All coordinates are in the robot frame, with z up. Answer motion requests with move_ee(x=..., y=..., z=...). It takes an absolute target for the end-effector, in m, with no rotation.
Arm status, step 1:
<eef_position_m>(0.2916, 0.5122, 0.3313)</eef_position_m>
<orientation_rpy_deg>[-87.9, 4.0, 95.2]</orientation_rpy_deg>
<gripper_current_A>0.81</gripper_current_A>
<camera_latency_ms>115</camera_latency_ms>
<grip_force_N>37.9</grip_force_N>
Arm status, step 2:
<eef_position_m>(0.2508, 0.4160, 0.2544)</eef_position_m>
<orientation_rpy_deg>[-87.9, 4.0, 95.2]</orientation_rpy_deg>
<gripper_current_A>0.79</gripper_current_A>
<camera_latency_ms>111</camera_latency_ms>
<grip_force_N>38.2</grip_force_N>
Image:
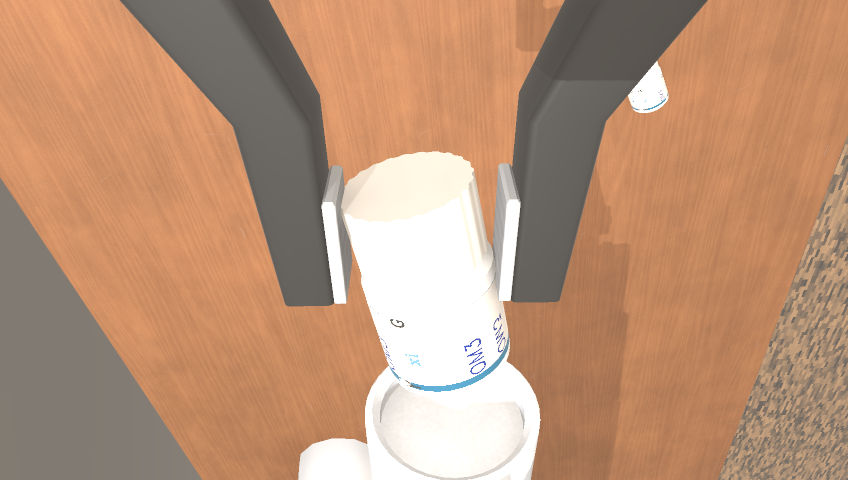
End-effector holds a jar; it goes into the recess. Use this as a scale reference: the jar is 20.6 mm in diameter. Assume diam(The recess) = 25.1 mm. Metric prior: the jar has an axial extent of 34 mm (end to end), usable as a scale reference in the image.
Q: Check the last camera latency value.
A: 111 ms
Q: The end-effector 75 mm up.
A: move_ee(x=0.2508, y=0.4160, z=0.3294)
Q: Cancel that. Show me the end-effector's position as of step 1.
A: (0.2916, 0.5122, 0.3313)
